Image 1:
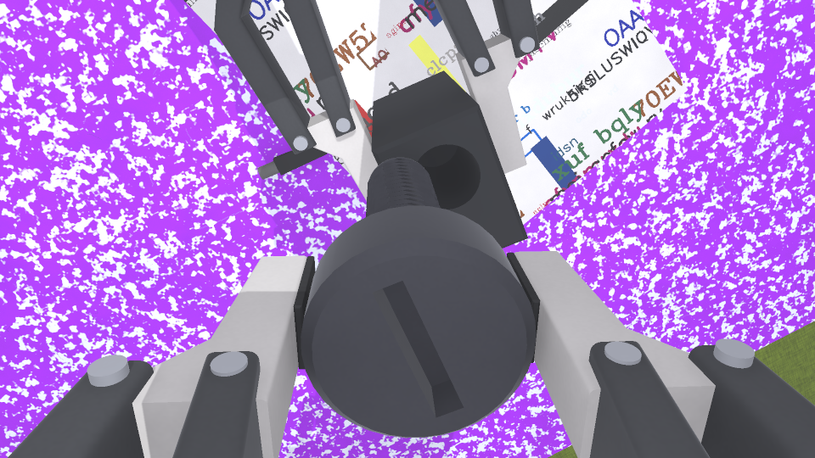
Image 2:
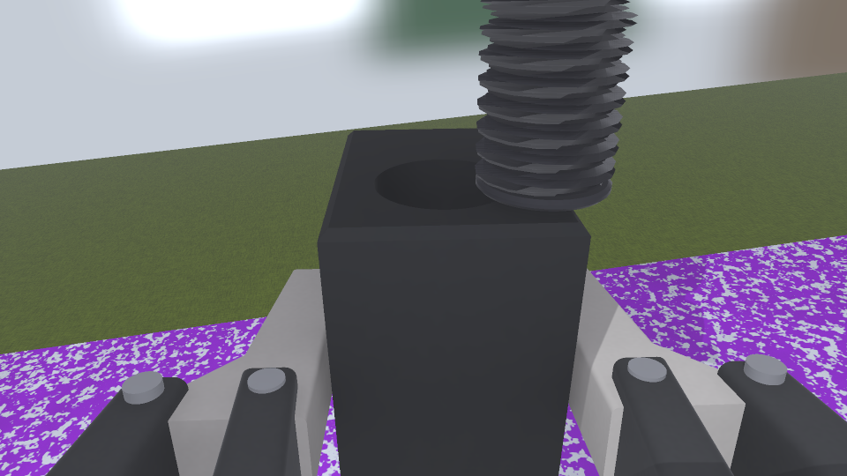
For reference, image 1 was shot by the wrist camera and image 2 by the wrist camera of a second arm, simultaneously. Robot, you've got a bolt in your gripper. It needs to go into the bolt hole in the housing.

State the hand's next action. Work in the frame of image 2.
Move the bolt 14.5 mm to the left and 0.6 mm further from the camera. Then push it straight in.
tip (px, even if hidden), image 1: (399, 187)
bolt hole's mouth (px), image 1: (446, 177)
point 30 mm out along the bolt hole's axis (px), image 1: (460, 212)
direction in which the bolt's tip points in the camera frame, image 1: [-0.05, -0.37, 0.93]
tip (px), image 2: (541, 185)
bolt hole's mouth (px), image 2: (442, 181)
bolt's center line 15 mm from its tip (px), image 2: (551, 81)
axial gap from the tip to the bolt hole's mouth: 0.1 mm
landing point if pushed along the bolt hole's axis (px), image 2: (541, 186)
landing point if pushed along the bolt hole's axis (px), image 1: (399, 187)

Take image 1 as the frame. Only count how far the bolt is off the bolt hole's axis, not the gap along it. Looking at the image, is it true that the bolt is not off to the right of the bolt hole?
Yes
